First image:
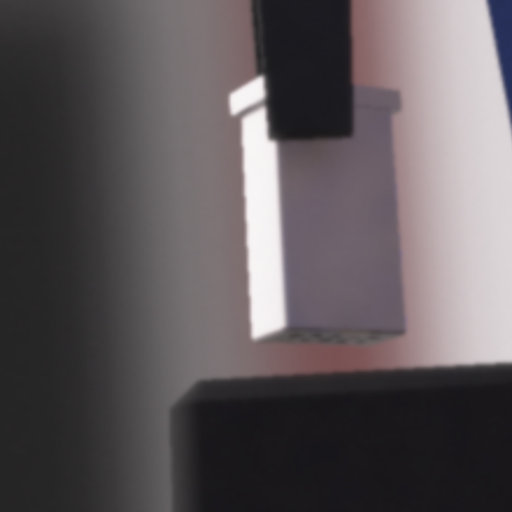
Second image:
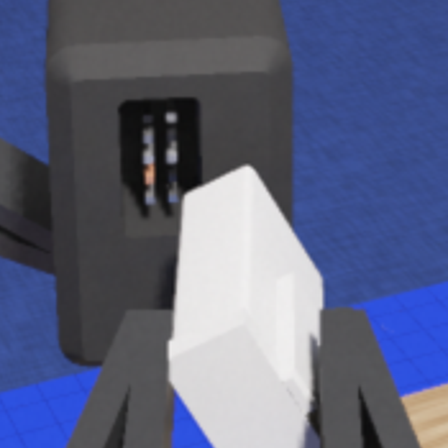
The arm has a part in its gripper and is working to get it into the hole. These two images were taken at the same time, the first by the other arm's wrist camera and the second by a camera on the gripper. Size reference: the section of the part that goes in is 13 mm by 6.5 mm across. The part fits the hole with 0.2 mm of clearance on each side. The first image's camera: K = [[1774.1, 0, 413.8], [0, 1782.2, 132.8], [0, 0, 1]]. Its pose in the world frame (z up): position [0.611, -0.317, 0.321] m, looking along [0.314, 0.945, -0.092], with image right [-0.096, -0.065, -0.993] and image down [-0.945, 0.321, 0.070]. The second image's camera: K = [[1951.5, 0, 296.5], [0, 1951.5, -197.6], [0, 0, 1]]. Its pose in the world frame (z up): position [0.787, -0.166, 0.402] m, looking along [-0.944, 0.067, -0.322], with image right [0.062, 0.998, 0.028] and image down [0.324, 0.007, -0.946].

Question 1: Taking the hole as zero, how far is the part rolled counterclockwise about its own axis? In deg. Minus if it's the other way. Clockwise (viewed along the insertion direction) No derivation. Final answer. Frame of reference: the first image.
28
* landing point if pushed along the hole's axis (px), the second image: (247, 196)
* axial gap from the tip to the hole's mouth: 6.6 mm
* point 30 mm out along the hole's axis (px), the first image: (282, 70)
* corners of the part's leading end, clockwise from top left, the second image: (180, 195), (249, 162), (324, 281), (256, 312)
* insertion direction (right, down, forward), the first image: [0.08, 0.93, -0.35]

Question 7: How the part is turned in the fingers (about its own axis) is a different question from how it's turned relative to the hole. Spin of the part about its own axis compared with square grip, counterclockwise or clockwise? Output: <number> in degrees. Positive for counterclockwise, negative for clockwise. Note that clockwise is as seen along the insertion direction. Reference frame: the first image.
28
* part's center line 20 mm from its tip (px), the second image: (250, 388)

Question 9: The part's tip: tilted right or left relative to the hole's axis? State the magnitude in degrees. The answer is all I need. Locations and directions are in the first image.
0°
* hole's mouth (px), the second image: (161, 168)
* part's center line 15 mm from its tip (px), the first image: (321, 178)
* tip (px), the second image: (253, 238)

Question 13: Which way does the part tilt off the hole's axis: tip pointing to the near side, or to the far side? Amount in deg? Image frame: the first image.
far side, 5°

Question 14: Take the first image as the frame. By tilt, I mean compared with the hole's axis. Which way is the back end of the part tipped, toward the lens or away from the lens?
Toward the lens

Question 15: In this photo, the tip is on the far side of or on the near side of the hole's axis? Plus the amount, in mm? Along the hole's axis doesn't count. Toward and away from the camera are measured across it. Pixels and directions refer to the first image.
far side, 7.5 mm

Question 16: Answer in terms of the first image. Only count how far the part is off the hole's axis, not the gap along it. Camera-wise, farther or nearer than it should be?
Farther
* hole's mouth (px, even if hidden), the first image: (301, 394)

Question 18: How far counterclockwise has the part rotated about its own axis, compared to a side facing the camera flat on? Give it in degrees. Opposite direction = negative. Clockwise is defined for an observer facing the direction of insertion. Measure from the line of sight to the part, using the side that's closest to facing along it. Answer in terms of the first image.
32
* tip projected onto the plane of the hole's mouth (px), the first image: (335, 410)
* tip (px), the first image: (330, 338)
